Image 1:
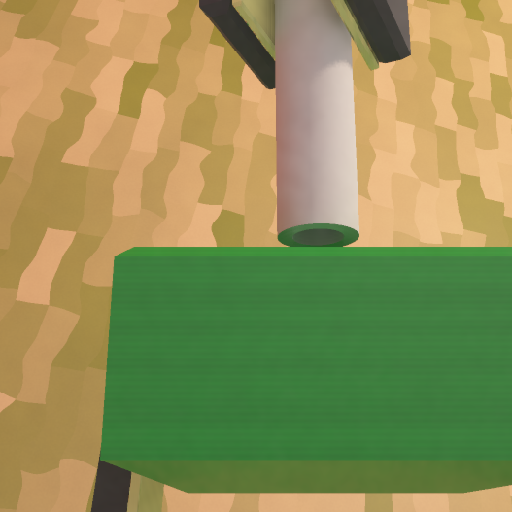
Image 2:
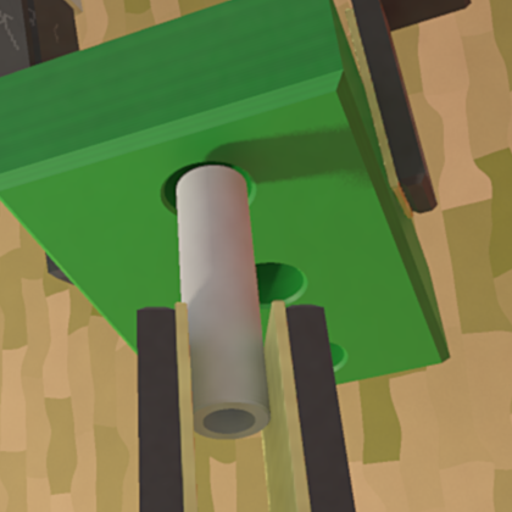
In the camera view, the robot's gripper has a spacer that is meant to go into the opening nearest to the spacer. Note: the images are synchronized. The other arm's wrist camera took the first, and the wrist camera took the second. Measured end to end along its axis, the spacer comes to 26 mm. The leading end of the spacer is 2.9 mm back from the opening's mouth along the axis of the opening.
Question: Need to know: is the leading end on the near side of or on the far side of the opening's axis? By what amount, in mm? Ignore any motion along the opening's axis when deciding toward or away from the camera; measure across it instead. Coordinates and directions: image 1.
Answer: near side, 4 mm

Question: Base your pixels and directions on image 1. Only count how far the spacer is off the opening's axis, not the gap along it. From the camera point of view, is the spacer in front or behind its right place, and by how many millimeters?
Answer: In front, 4 mm

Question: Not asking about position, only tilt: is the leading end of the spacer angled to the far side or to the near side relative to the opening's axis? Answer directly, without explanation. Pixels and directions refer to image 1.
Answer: far side
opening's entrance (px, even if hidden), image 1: (334, 282)
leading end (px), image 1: (318, 237)
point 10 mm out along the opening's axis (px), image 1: (331, 181)
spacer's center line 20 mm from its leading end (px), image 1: (312, 35)
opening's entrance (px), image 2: (208, 192)
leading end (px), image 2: (211, 189)
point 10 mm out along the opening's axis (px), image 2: (213, 269)
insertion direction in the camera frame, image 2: [-0.02, -0.78, 0.63]
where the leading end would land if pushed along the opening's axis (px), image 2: (210, 167)
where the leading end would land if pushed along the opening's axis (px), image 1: (318, 269)
